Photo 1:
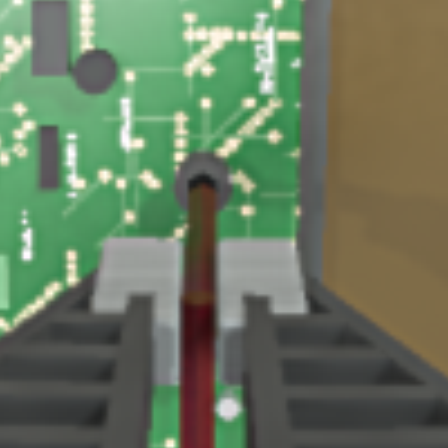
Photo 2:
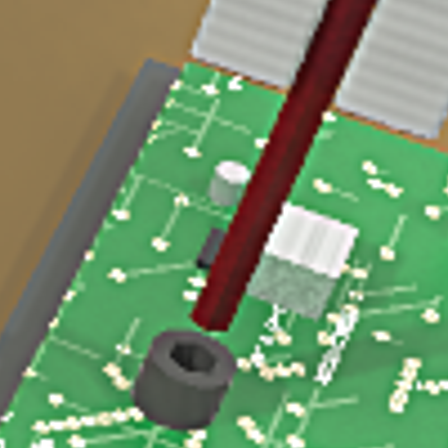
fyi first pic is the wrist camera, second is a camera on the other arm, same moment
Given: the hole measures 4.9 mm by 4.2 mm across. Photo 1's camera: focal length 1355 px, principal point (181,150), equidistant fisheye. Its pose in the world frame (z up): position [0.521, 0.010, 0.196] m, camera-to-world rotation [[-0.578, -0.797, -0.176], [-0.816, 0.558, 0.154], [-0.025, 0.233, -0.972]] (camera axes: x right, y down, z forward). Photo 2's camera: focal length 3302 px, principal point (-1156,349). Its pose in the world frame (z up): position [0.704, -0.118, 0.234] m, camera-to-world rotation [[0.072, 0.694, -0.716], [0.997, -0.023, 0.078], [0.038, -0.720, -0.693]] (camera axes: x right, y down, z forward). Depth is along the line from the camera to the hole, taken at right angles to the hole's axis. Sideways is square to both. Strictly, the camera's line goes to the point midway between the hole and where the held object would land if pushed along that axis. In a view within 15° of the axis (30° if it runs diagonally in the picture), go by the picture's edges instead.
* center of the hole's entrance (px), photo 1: (202,188)
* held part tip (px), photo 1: (202,198)
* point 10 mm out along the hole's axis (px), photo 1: (202,208)
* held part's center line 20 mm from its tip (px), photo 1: (200,243)
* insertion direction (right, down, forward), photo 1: [0.02, -0.23, 0.97]
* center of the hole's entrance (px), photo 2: (193,357)
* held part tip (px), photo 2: (210,320)
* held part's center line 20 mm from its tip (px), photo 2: (279,164)
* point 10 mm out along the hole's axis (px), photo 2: (226,282)
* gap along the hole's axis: 4.9 mm
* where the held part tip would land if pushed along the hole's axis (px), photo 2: (193,357)
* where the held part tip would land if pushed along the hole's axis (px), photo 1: (202,189)
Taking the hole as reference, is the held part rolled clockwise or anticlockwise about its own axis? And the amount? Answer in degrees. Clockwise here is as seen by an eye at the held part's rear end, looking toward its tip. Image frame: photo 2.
Can't tell exactly from this view: somewhere between 27 degrees clockwise and 8 degrees anticlockwise. I'd look again from closer, or from another side.
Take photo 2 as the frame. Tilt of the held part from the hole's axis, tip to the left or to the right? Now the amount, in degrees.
0 degrees
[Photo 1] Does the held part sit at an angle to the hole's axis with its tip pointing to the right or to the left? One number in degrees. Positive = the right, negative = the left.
0
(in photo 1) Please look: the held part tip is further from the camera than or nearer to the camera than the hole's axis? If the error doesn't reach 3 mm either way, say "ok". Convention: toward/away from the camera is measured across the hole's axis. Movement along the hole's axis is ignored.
ok
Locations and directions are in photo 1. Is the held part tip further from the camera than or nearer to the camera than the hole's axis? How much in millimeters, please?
0.1 mm further
